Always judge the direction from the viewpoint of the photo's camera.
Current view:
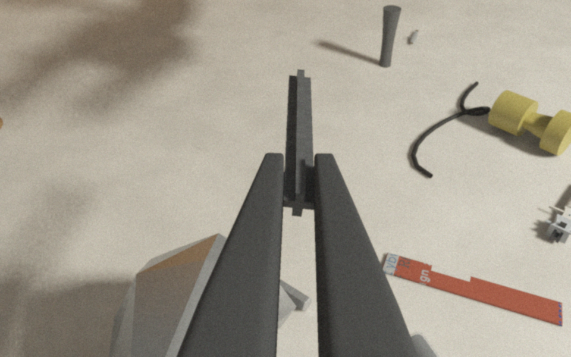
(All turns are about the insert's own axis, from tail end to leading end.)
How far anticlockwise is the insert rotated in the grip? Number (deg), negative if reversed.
-7
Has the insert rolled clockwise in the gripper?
Yes
